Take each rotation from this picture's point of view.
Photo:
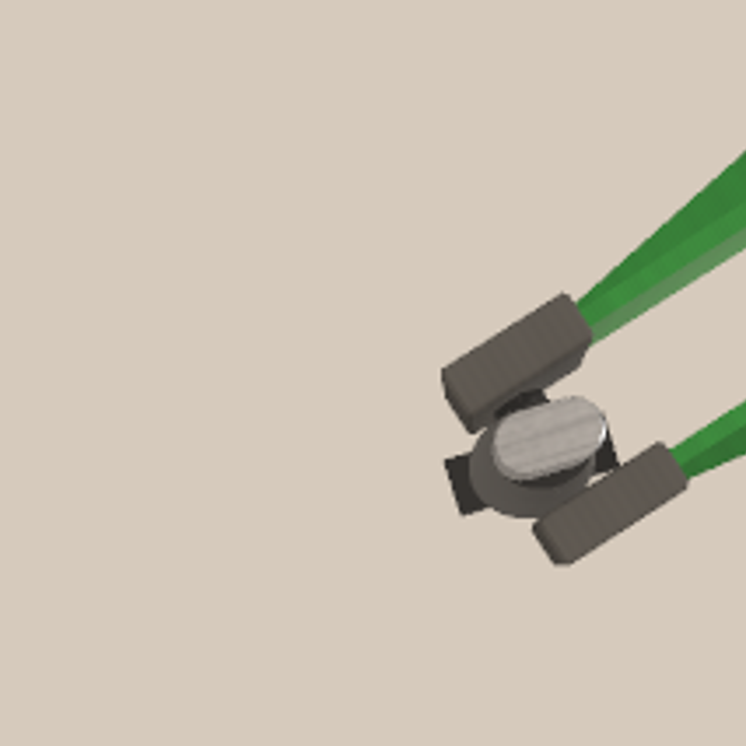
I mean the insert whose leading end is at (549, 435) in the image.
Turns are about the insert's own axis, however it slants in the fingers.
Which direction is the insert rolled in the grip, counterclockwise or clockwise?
clockwise

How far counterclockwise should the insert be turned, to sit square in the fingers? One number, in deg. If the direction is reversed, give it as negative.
16
